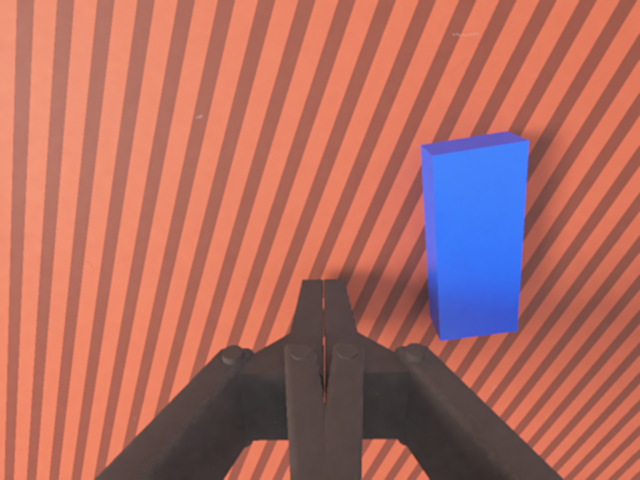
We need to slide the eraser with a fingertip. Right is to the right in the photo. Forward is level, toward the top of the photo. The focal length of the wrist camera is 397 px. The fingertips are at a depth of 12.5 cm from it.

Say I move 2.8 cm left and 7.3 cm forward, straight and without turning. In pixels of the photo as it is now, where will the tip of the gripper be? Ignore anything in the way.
(207, 53)

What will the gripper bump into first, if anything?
Nothing
